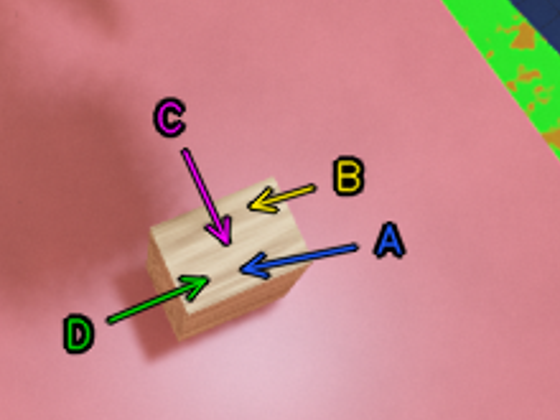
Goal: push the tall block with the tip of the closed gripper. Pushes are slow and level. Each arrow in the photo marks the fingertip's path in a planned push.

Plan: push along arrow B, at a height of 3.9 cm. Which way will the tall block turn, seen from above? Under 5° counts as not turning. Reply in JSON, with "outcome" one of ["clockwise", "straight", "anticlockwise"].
{"outcome": "anticlockwise"}
